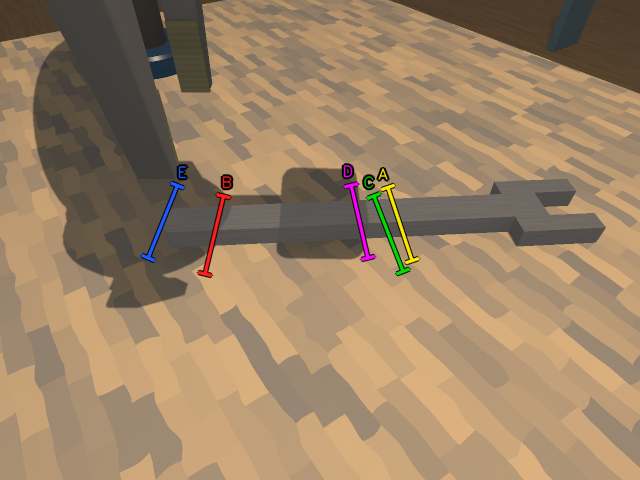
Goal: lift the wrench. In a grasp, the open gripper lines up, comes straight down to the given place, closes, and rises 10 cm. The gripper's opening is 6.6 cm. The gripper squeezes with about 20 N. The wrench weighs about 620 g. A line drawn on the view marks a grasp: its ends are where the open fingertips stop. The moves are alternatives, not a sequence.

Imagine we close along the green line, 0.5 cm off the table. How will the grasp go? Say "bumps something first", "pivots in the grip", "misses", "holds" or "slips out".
holds

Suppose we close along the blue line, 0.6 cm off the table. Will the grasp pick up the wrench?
No.

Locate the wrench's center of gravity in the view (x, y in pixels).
(398, 217)

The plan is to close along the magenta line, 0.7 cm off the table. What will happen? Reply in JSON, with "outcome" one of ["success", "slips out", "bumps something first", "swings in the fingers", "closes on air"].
{"outcome": "success"}

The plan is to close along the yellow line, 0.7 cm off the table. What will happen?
It's held firmly, and lifts cleanly.
